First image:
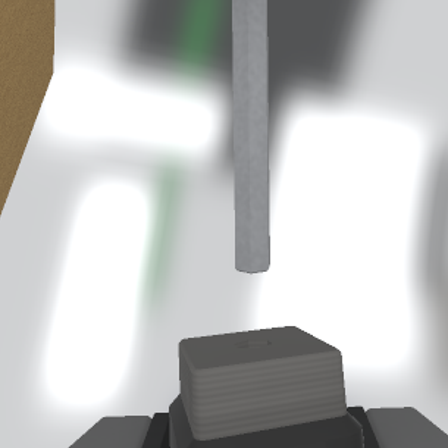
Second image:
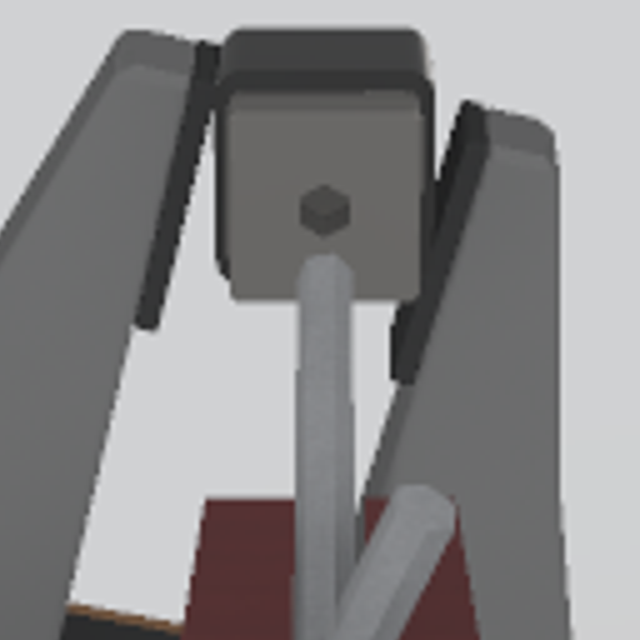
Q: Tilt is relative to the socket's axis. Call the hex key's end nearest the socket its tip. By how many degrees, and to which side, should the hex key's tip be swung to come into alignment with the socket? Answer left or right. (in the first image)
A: 3 degrees, right
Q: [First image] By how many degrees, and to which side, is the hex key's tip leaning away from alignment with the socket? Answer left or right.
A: 3 degrees, left
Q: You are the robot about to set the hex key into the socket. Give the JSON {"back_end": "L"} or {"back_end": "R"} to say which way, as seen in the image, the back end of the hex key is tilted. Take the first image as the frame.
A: {"back_end": "R"}
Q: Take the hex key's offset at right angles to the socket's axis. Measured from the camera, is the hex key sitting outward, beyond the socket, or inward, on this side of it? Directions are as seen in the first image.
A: Inward
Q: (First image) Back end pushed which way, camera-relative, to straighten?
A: Away from the camera.
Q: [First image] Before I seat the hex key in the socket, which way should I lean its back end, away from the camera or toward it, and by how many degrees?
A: Away from the camera, by 13 degrees.
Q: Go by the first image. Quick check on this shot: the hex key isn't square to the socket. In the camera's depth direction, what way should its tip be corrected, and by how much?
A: Toward the camera, 13°
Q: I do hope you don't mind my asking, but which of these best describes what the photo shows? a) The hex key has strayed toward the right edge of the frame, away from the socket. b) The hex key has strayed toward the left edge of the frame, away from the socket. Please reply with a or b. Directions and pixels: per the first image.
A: a
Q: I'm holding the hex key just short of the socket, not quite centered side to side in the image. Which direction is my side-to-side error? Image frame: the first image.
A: Rightward.
